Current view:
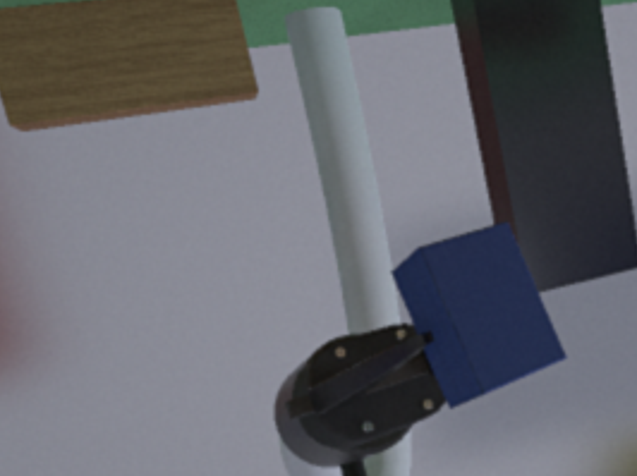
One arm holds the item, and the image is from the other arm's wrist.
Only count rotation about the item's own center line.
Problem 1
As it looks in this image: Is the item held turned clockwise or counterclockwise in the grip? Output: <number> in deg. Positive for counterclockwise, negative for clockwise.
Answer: 2.9
